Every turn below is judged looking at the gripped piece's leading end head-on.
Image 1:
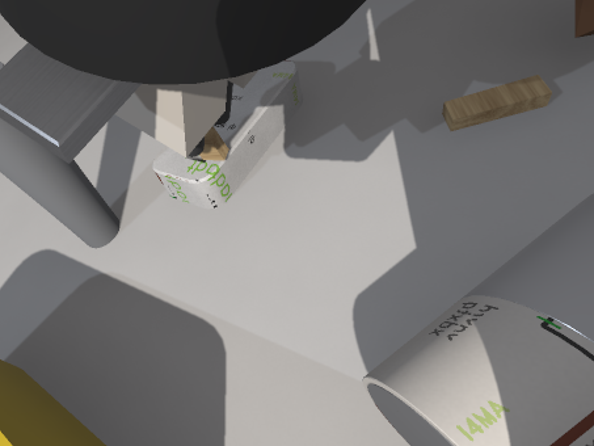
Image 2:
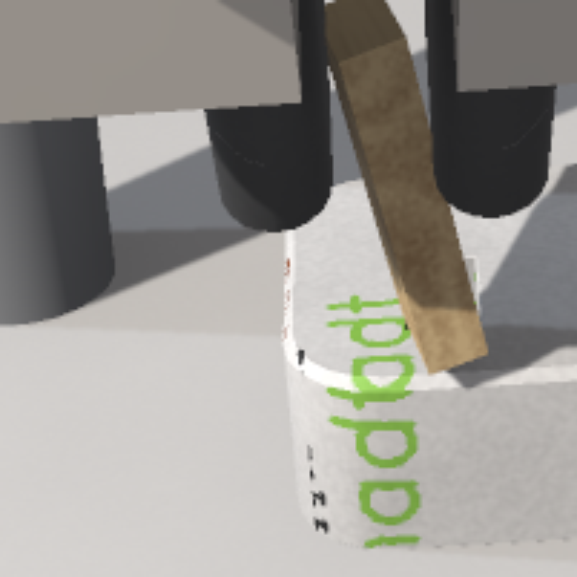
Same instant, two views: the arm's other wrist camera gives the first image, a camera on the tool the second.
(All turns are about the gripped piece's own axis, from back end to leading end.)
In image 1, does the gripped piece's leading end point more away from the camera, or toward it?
away
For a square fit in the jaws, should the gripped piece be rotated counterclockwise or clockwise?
counterclockwise
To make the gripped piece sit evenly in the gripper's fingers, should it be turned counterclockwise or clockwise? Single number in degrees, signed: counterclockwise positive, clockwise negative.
11
